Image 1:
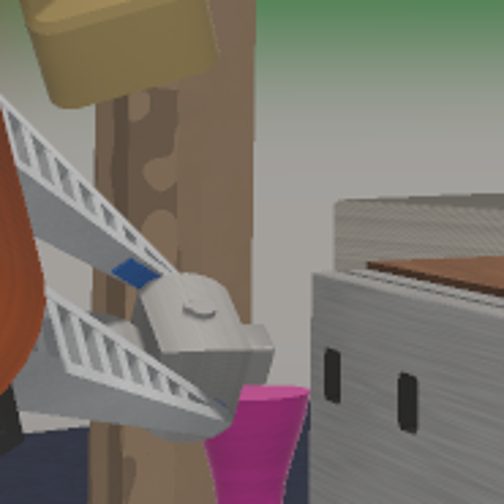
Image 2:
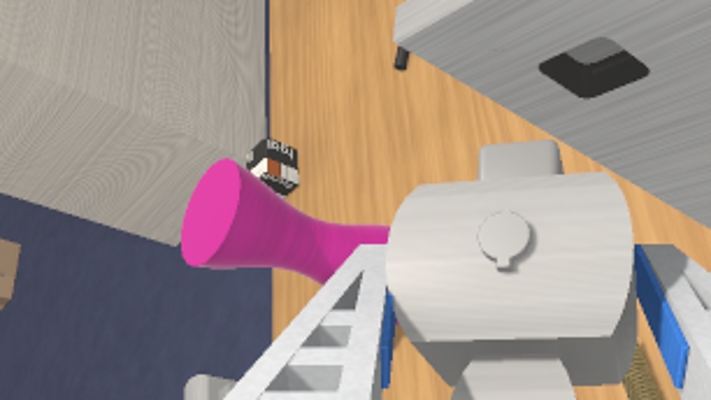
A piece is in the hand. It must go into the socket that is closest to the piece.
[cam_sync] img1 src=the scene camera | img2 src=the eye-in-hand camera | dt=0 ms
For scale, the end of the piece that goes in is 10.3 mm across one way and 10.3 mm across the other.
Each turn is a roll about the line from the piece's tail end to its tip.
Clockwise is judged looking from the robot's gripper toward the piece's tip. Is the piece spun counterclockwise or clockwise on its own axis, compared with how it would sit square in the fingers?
counterclockwise

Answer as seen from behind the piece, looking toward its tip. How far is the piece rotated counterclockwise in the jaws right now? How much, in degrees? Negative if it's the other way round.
13

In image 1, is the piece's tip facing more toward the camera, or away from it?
away

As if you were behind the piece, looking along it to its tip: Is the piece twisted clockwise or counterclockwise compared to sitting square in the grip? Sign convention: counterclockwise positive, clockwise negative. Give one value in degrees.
13

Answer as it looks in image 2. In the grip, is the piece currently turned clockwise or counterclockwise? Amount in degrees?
counterclockwise, 13°
